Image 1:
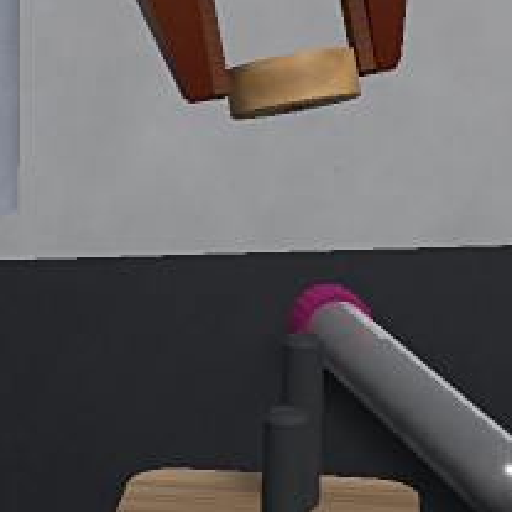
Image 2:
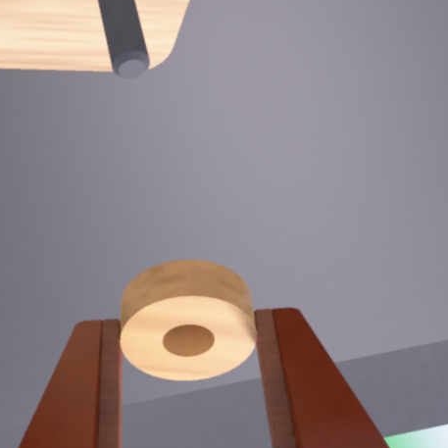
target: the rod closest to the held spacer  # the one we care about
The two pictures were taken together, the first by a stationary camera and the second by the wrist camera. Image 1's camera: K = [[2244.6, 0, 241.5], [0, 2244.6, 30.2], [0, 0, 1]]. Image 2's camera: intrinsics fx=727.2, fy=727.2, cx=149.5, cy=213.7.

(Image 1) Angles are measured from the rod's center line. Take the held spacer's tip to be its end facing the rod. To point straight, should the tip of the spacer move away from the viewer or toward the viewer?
away
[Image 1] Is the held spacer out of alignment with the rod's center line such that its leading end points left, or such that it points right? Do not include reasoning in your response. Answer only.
Right
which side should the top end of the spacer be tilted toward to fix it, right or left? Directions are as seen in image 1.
right
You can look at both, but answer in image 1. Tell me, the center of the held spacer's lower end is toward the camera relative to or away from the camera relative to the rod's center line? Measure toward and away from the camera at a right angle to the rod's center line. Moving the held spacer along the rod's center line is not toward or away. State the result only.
Toward
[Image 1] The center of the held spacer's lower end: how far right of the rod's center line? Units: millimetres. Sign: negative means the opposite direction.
0.3
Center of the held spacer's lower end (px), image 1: [296, 107]
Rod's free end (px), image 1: [286, 410]
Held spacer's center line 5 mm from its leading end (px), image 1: [289, 71]
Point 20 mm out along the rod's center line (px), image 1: [290, 270]
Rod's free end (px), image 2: [132, 69]
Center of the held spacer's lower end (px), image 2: [185, 303]
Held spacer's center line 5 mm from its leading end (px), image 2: [187, 331]
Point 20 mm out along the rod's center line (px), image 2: [154, 165]
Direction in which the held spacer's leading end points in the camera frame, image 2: [-0.02, -0.68, 0.73]
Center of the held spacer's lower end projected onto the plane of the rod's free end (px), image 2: [132, 73]
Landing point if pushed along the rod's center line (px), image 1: [288, 413]
